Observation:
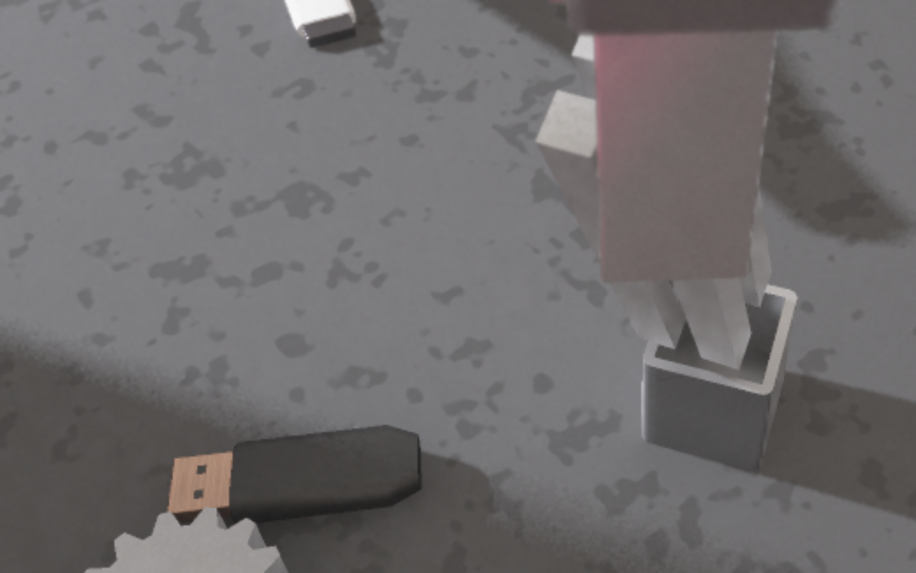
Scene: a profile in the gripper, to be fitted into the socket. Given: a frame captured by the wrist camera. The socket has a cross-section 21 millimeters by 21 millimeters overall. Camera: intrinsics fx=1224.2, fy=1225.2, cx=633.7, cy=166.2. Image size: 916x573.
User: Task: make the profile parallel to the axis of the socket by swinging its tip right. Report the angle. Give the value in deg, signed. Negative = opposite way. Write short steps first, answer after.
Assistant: Tip at [705, 304]
10 mm back along its center line: [700, 288]
If it were straight, that would be at [707, 272]
The difference has a component of 5.9 px left
At about 5.45 px/mm, that's 5.9 / 5.45 = 1.1 mm
Its top leans asin(1.1 / 10) = 6° that way, so its tip points right
=> -6
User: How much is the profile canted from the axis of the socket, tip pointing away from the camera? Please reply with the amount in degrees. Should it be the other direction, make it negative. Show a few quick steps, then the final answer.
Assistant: If it were straight, the profile would be seen about 37° from end-on
It's seen about 18° from end-on
Its top leans 37 - 18 = 19° toward the camera, so its tip points away from the camera
=> 19
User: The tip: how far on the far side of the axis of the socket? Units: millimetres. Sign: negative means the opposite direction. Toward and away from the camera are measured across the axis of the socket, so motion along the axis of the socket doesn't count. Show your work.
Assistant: Tip at [705, 304], socket at [721, 326]
Gap along the axis ≈ 5.8 mm
Pushed straight in, it lands at [704, 322]
Its miss has a component of 2.6 px away from the camera
Scale that way ≈ 4.23 px/mm
Offset = 2.6 / 4.23 = 0.6 mm
=> 0.6
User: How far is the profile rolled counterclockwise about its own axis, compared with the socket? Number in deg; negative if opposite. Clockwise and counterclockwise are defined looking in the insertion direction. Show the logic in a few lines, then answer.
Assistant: Across its tip, its midline runs from [656, 289] to [755, 320]
Matched to the socket, that would run from [655, 293] to [756, 316]
So it's rolled about 5° clockwise
=> -5
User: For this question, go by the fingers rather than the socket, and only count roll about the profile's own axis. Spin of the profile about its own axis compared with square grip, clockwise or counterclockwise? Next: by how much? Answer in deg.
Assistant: Clockwise, 26 degrees
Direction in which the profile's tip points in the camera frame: [0.15, 0.40, 0.91]
